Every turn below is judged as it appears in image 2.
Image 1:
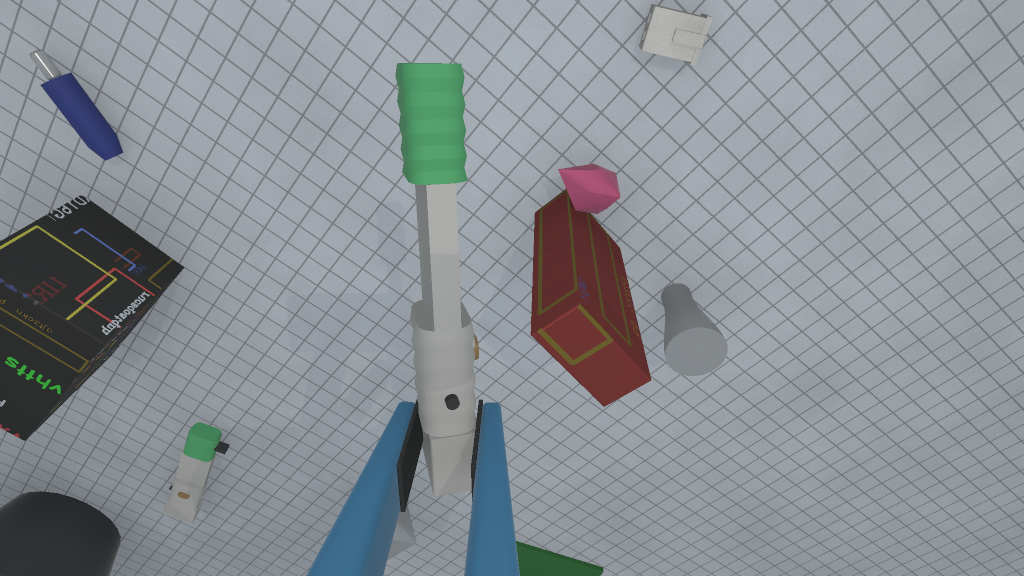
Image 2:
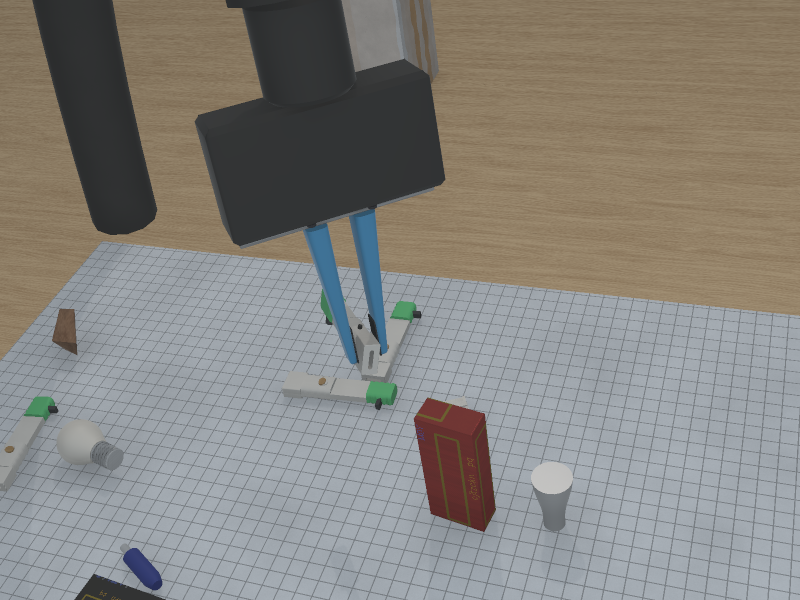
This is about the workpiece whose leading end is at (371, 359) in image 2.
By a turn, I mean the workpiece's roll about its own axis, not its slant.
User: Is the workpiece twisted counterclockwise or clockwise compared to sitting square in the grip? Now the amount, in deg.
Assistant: 17° clockwise
